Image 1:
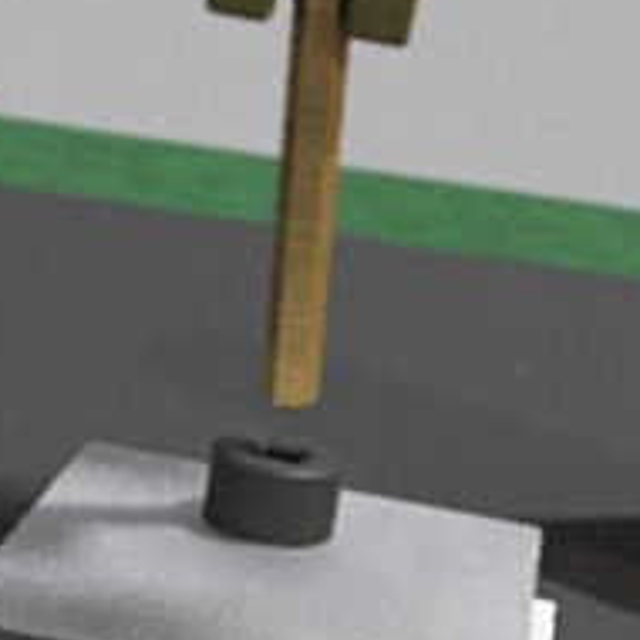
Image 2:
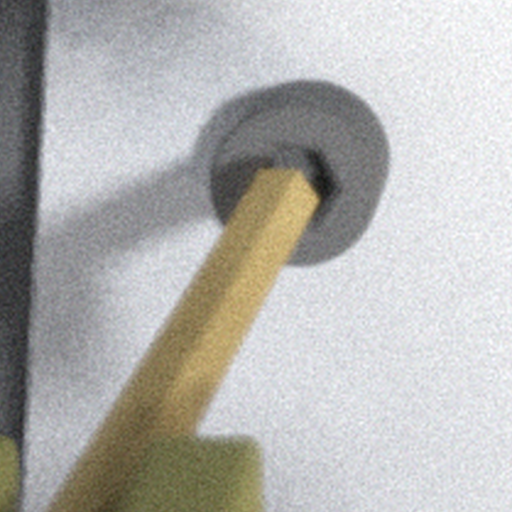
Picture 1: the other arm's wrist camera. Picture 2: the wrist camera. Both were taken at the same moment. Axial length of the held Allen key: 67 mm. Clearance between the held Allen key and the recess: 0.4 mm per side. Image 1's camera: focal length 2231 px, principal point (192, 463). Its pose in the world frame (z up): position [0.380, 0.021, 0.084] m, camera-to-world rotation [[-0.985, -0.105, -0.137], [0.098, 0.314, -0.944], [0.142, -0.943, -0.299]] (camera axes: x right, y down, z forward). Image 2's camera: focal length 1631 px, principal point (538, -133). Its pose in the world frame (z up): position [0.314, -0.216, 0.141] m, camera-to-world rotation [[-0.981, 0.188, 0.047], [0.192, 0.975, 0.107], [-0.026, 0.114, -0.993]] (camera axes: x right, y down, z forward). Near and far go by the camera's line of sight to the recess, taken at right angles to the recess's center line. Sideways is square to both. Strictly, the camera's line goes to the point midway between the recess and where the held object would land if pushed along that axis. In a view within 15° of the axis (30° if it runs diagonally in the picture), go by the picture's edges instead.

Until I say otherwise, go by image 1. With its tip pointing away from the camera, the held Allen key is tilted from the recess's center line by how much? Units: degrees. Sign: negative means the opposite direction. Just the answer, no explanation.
+7

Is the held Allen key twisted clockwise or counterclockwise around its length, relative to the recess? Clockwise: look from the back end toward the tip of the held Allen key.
counterclockwise

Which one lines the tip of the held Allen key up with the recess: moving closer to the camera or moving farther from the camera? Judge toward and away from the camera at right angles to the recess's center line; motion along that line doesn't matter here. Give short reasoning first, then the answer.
Image 1: tip at (288, 399), recess at (279, 451)
Image 2: tip at (282, 197), recess at (293, 186)
Let g be the gap along the axis, d the offset away from image 1's camera, and s the offset to the right in image 1
s ≈ 0.1 mm
In image 1 it looks 5.0 mm out along the axis: 0.96 g + 0.29 d = 5.0
In image 2 it looks 1.0 mm out along the axis: 0.34 g - 0.81 d - 0.47 s = 1.0
Solving: g = 5.0 mm, d = 0.8 mm
Answer: closer

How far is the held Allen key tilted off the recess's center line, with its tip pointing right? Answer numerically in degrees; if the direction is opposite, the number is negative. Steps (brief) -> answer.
Tip at (288, 399)
30 mm back along its center line: (315, 93)
If it were straight, that would be at (339, 88)
The difference has a component of 22.5 px left
At about 10.92 px/mm, that's 22.5 / 10.92 = 2.1 mm
Its back end leans asin(2.1 / 30) = 4° that way, so its tip points right
Answer: +4
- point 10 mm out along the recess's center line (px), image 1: (295, 351)
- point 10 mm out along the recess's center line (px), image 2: (268, 230)
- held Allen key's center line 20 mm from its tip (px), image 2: (201, 336)
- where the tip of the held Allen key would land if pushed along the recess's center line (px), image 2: (294, 176)
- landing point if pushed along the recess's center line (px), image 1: (280, 448)

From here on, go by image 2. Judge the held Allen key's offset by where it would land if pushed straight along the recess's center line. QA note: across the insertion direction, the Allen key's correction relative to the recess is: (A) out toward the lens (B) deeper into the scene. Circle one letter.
B

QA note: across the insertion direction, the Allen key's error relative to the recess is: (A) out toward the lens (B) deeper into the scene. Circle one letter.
A
